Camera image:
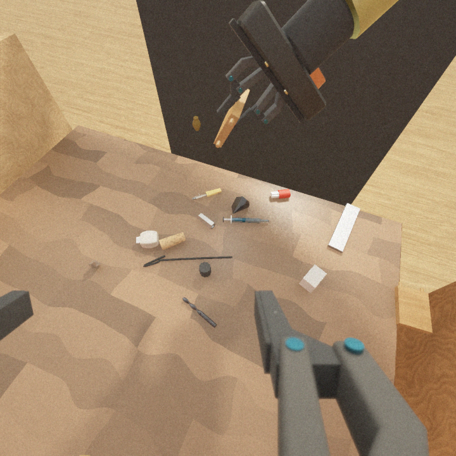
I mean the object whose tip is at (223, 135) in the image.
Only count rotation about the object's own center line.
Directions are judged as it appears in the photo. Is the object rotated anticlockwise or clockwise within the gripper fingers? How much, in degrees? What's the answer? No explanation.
anticlockwise, 19 deg
